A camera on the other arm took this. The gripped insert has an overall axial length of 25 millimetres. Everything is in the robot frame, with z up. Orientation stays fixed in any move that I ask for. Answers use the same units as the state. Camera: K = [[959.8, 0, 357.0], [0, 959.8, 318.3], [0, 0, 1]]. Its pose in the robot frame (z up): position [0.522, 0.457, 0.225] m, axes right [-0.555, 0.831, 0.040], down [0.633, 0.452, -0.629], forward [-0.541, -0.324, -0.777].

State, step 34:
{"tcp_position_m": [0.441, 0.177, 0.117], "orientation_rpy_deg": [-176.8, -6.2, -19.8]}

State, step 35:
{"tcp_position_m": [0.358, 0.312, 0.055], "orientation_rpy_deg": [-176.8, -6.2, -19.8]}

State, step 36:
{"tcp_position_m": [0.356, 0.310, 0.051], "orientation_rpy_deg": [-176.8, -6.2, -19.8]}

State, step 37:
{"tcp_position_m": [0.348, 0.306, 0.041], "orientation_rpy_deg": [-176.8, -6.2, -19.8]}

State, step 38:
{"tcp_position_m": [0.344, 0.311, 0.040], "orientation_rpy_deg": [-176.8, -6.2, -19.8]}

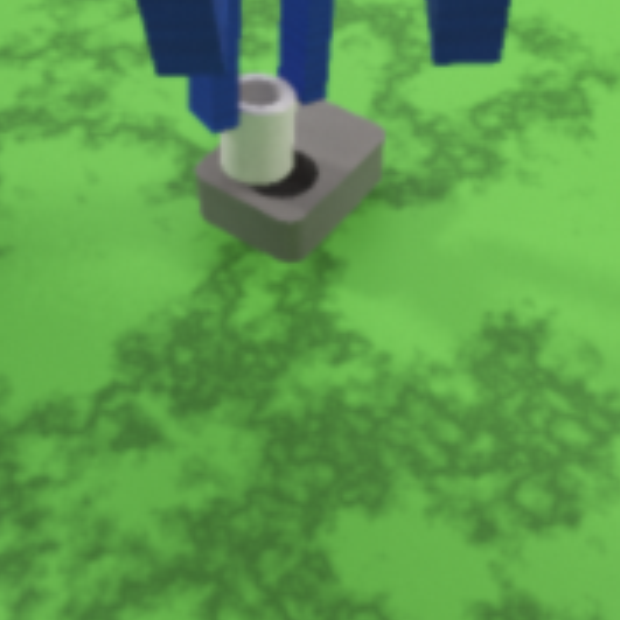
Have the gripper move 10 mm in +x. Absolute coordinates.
[0.354, 0.311, 0.040]
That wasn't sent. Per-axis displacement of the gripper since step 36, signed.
[-0.012, 0.001, -0.011]
